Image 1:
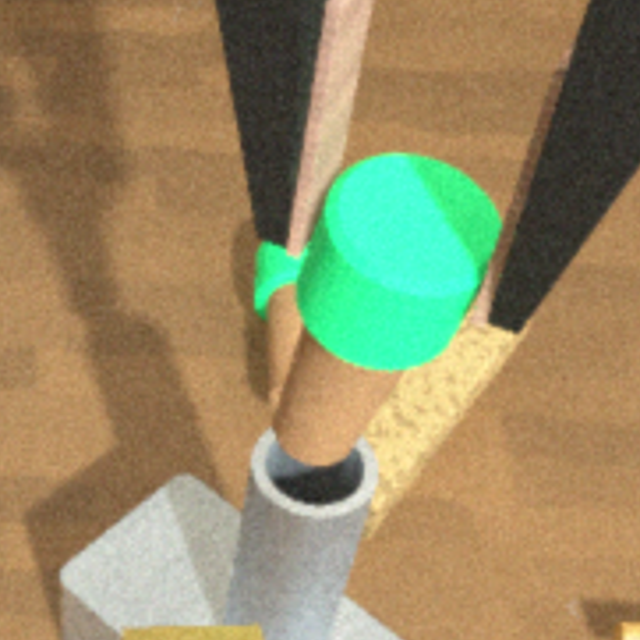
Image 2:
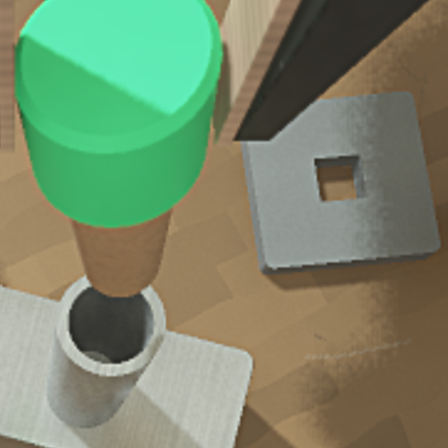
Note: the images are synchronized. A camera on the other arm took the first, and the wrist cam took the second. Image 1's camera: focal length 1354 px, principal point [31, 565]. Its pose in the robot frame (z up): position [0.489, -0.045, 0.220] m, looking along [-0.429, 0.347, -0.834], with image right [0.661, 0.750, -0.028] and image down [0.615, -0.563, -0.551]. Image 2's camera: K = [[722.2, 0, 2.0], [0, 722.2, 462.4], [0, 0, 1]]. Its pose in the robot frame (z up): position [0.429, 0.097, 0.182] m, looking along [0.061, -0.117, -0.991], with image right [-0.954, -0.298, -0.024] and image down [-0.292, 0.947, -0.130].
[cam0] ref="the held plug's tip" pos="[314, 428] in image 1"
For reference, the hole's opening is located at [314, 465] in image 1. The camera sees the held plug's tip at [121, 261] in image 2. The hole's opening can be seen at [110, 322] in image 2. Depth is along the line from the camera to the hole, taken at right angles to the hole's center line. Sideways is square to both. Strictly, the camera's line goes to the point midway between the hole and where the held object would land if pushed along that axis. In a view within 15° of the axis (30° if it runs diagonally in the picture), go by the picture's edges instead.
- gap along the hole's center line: 12.9 mm

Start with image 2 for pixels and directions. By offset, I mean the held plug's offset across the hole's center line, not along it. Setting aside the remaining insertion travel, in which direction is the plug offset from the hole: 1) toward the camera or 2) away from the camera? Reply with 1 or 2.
2
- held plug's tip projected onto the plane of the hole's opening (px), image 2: [110, 294]
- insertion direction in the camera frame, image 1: [0.03, 0.55, 0.83]
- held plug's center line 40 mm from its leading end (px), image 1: [415, 221]

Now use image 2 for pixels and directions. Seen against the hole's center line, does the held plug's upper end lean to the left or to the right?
left

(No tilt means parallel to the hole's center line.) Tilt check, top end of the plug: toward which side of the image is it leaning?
Left
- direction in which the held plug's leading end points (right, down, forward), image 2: [0.18, 0.18, 0.97]

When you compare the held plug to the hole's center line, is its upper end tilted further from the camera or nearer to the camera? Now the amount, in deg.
0.0°
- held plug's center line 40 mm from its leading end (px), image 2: [114, 56]
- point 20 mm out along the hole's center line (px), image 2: [129, 273]
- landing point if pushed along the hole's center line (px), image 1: [300, 489]

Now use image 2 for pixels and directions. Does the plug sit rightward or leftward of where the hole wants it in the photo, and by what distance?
Leftward, 1.6 mm
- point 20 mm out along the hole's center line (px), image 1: [338, 368]
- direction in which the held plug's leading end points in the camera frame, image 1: [-0.07, 0.44, 0.90]
